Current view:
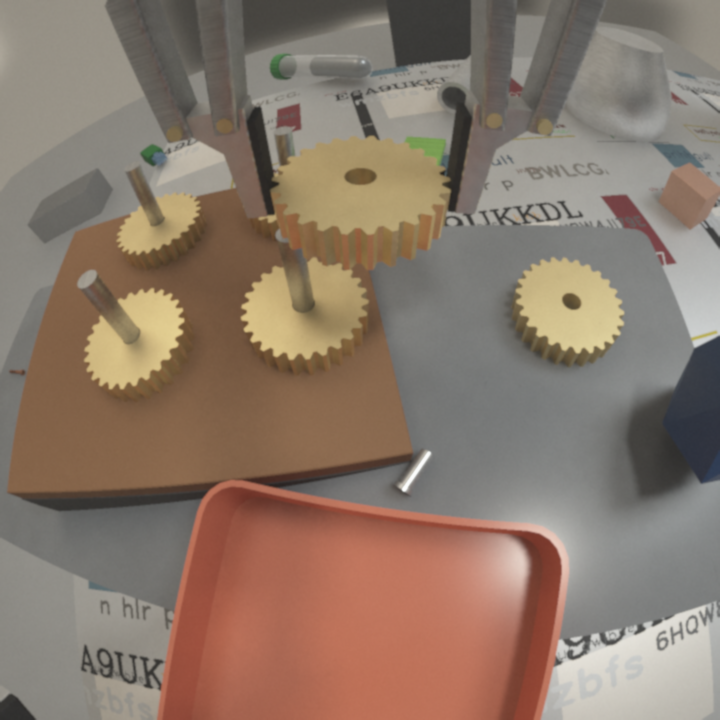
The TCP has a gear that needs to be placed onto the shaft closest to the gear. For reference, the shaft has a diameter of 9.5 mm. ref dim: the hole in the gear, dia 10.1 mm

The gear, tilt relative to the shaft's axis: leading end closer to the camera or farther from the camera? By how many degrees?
0°
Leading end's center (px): [361, 210]
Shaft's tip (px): [288, 233]
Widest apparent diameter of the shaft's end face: 27 px
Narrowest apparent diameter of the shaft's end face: 17 px
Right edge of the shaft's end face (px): [302, 231]
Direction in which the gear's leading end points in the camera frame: [0.02, 0.50, 0.87]
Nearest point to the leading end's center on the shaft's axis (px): [284, 213]
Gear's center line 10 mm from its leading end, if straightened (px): [360, 186]
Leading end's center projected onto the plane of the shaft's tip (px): [361, 230]
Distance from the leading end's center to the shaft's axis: 26 mm
